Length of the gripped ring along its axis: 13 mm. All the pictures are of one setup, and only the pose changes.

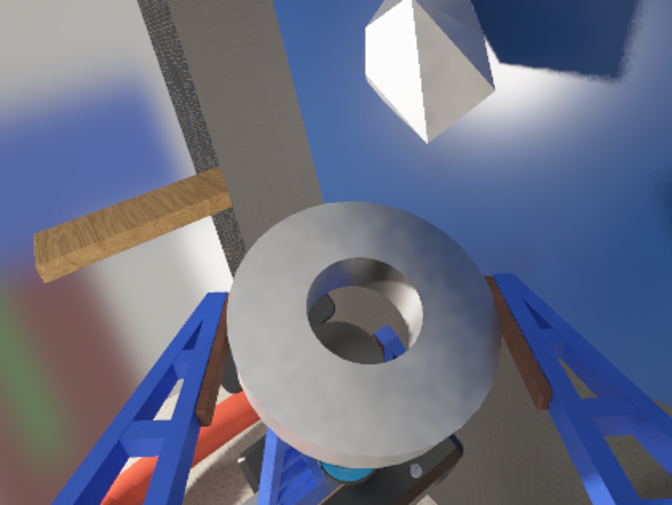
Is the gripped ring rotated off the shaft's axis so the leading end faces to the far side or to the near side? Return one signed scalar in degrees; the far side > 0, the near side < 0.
+3

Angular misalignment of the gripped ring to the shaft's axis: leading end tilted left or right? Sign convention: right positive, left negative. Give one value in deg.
-8

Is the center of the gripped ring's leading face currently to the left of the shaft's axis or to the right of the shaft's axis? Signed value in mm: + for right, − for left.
+5.5

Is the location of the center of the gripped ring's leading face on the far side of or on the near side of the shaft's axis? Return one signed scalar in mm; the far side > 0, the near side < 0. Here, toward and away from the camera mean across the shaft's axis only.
+3.3
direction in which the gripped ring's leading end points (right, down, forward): [-0.06, 0.58, 0.81]

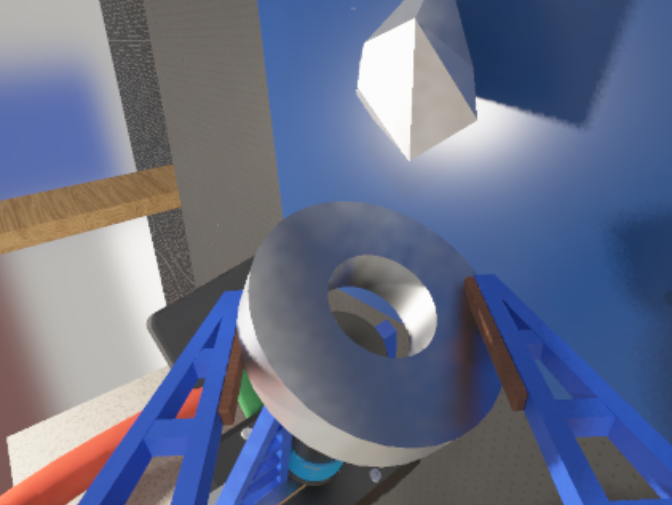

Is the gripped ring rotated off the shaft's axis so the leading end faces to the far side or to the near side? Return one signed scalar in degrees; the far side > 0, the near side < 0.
-4

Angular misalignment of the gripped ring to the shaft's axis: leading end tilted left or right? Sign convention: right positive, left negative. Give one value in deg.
-11

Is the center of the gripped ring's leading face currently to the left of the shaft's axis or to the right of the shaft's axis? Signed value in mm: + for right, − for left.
+2.9

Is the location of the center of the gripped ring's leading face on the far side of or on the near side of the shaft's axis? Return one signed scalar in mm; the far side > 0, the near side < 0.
+1.1
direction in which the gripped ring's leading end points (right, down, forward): [-0.29, 0.62, 0.73]

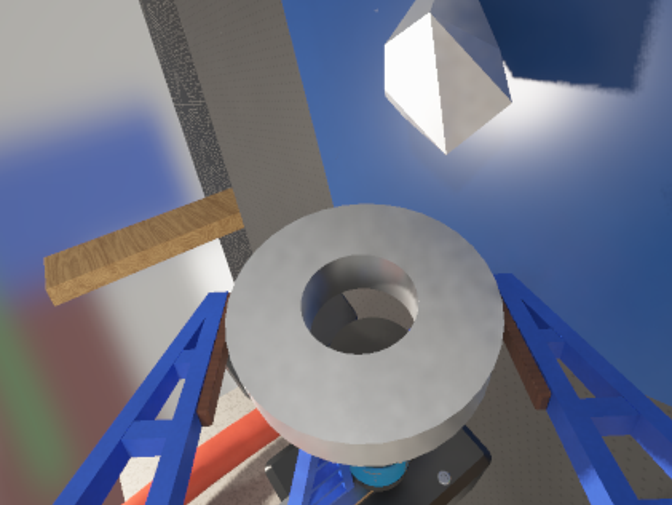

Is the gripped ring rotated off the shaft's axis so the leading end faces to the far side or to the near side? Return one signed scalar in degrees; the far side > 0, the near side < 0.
-2

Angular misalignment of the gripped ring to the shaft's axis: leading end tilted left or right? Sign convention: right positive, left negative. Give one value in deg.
+2

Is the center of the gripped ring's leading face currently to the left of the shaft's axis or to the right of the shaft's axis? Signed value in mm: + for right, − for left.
-2.3

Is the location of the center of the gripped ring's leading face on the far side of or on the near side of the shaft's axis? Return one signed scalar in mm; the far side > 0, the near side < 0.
+0.1
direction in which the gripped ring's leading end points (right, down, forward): [0.13, 0.66, 0.74]

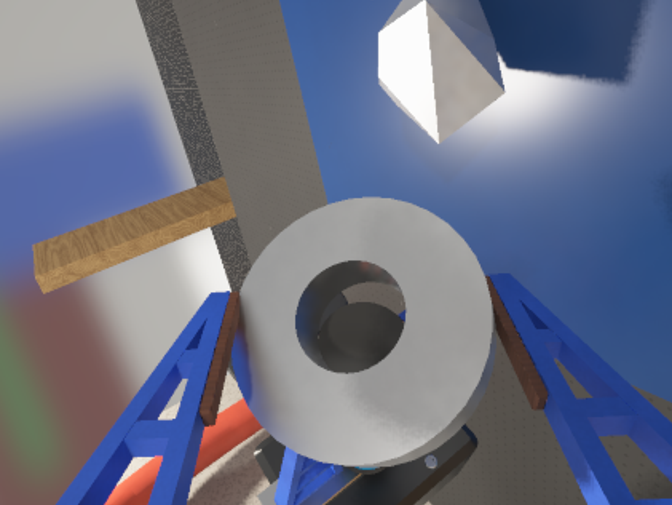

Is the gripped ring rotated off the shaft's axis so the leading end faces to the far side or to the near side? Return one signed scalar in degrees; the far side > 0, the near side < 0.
+11

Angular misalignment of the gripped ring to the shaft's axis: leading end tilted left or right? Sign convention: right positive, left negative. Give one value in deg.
+16

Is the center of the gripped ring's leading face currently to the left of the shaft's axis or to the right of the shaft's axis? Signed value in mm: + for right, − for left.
+0.6

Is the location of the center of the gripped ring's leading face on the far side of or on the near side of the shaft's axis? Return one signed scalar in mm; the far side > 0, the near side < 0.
-2.1
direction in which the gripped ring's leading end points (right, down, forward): [0.37, 0.45, 0.81]

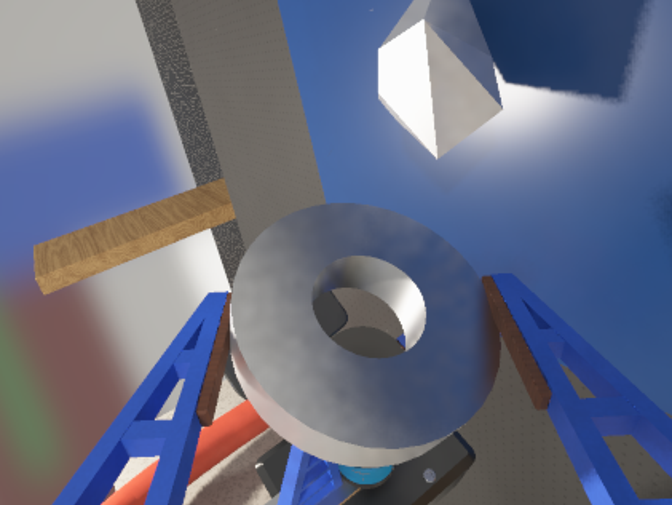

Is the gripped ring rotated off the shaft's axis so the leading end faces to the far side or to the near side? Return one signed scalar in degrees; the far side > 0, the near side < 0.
-1

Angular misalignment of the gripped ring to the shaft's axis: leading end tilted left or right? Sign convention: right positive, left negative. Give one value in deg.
-15

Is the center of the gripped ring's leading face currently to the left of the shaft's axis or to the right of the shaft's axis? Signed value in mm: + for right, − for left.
-1.7

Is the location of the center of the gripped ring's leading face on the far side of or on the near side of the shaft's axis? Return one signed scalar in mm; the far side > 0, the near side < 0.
+0.6
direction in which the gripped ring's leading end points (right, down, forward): [-0.17, 0.63, 0.76]

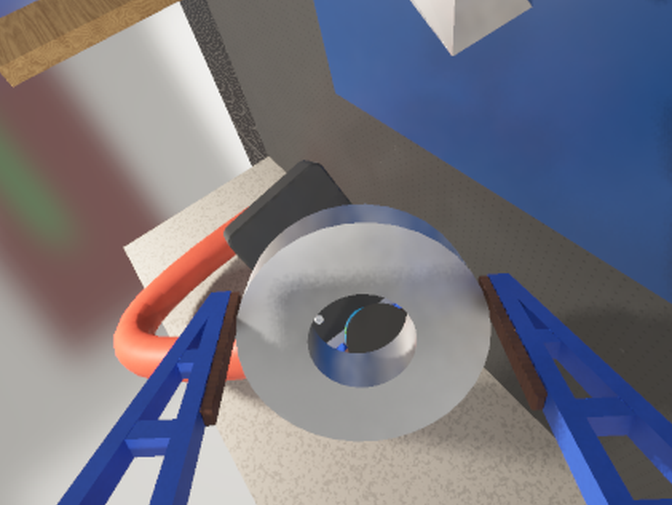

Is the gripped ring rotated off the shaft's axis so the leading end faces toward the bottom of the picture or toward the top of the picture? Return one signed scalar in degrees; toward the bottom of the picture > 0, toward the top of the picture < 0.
-31

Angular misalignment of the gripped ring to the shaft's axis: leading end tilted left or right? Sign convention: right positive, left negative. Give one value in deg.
-2

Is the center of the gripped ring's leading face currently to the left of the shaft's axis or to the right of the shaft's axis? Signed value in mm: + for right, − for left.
-8.3

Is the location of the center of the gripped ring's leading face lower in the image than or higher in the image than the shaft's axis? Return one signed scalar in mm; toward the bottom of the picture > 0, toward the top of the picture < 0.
-7.8
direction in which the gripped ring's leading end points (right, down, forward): [0.02, -0.35, 0.94]

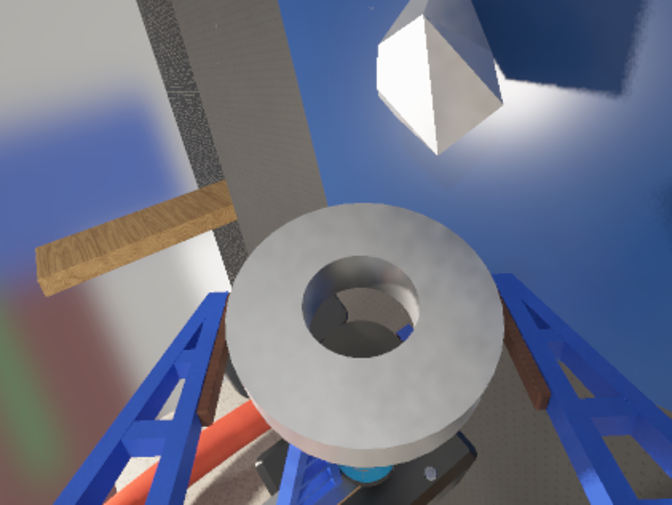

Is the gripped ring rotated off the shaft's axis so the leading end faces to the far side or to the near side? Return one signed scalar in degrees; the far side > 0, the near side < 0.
0

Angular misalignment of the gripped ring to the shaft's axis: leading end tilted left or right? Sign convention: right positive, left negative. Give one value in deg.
0

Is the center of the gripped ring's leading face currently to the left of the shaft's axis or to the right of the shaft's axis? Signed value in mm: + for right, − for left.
+0.1

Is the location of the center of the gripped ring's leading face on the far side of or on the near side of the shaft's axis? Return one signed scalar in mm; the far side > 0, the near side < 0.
0.0
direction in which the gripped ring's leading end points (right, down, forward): [0.09, 0.63, 0.77]

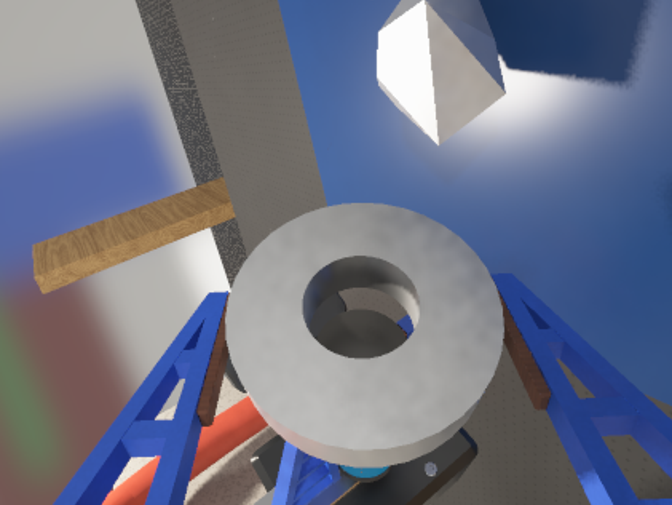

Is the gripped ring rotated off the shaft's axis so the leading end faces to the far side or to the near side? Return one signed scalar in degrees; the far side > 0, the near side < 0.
0

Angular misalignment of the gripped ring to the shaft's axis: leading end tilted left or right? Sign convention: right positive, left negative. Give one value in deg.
0

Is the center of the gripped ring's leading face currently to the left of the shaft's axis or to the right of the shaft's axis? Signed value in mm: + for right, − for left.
0.0

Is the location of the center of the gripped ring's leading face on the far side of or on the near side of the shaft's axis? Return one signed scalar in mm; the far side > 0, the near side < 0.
0.0
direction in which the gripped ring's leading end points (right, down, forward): [0.08, 0.63, 0.77]
